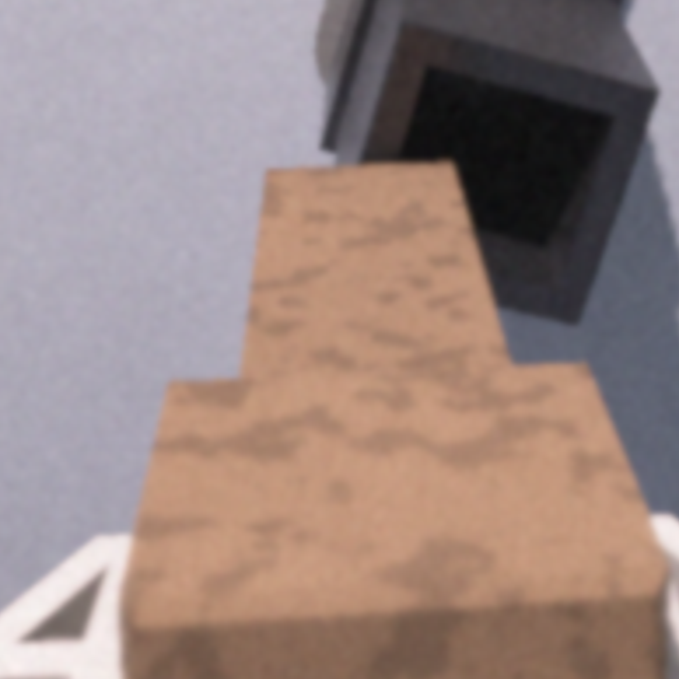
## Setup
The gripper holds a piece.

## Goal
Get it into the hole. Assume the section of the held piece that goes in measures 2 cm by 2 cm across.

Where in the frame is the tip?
[360, 252]
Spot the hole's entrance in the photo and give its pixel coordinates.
[493, 180]
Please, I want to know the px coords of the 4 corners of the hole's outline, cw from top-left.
[426, 63], [616, 115], [556, 290], [370, 243]
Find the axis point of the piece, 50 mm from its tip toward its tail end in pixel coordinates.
[374, 451]
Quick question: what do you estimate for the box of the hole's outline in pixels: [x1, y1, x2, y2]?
[370, 63, 616, 290]
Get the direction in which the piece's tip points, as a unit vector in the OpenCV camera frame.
[-0.14, -0.20, 0.97]
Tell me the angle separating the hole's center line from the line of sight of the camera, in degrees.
21 deg
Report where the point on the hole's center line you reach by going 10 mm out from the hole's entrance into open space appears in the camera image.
[499, 213]
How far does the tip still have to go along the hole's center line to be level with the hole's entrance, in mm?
4 mm
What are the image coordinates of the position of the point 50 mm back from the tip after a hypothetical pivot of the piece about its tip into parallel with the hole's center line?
[352, 502]
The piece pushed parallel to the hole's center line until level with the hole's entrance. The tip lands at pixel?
[360, 238]
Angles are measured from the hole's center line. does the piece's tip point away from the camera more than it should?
yes
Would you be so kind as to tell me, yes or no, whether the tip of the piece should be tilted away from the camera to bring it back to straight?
No
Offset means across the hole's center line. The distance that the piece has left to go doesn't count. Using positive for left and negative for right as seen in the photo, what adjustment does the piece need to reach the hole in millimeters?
-15 mm
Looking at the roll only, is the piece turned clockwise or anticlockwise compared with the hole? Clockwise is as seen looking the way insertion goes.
anticlockwise
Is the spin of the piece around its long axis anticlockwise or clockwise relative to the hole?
anticlockwise
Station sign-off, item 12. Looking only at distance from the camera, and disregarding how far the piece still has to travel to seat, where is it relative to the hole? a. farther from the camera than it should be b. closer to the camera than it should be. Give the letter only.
a
